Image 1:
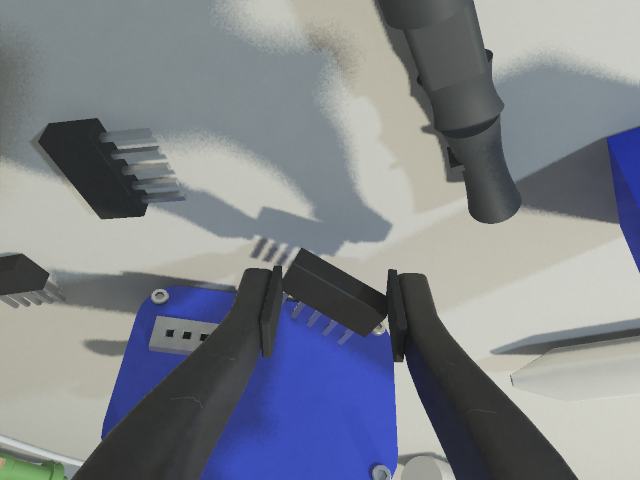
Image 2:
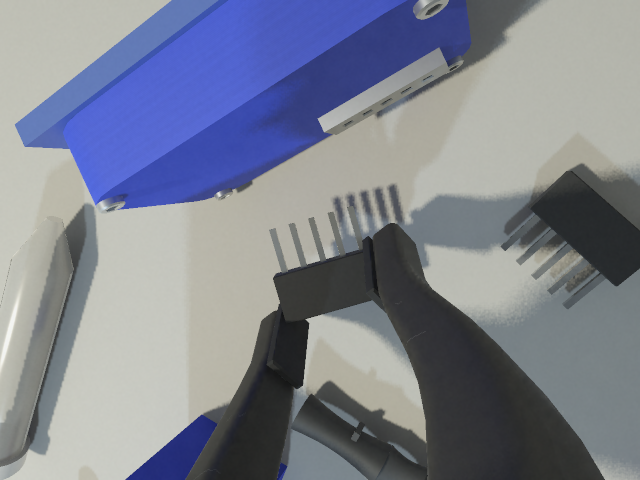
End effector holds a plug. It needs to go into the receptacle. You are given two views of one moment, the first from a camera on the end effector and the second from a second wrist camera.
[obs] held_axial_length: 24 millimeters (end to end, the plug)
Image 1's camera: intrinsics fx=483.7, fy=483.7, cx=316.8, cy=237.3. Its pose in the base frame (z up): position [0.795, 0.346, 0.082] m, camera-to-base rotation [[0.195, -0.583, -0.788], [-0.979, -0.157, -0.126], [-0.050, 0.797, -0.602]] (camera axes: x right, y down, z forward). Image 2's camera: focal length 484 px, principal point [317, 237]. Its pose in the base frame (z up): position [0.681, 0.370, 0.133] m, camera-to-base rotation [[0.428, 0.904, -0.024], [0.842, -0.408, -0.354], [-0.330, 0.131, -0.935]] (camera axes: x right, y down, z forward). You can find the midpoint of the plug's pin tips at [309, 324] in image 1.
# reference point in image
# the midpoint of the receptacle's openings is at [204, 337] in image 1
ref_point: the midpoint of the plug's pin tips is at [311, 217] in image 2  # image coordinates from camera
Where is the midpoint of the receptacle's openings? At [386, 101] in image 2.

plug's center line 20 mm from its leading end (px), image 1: [337, 289]
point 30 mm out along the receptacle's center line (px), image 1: [205, 286]
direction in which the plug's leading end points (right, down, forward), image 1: [-0.37, 0.57, 0.73]
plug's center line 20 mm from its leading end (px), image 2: [332, 293]
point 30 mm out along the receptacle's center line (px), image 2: [443, 220]
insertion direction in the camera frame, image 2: [-0.43, -0.90, 0.02]
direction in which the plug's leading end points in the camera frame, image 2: [-0.28, -0.96, -0.08]
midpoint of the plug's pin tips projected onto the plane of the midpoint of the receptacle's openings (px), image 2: [284, 160]
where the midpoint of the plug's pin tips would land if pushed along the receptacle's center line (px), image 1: [299, 346]
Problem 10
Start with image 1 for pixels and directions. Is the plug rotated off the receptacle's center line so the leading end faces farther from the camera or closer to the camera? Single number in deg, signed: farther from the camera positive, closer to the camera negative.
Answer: -3
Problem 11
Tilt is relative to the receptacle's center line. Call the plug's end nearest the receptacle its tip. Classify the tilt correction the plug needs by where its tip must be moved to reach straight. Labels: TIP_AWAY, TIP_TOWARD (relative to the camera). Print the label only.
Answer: TIP_AWAY
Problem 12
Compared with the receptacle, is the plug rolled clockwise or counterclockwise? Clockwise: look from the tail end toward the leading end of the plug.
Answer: clockwise
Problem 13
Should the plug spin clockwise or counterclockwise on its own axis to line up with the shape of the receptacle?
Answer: counterclockwise
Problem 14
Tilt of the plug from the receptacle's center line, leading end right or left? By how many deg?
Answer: left, 10°
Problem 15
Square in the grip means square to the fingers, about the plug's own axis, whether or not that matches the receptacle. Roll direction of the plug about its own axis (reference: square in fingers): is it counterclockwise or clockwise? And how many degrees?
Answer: clockwise, 18°
